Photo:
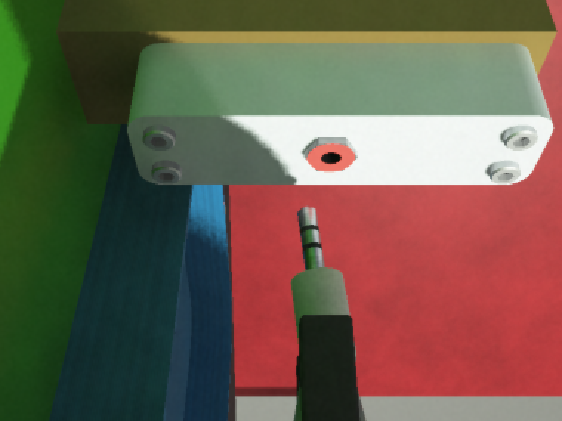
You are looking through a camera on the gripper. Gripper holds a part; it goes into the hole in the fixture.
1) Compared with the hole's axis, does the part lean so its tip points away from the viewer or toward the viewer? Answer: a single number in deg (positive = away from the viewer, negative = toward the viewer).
-1
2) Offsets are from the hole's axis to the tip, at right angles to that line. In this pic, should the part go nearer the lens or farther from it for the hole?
Nearer
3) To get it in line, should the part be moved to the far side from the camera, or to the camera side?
To the camera side, 8.0 mm.
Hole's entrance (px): (331, 158)
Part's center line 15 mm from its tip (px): (317, 285)
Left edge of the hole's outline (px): (320, 158)
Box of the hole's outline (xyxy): [320, 152, 341, 164]
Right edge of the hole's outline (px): (341, 157)
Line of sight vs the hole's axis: 54 degrees
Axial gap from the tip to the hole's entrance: 5.6 mm
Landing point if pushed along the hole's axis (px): (305, 184)
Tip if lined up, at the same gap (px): (332, 184)
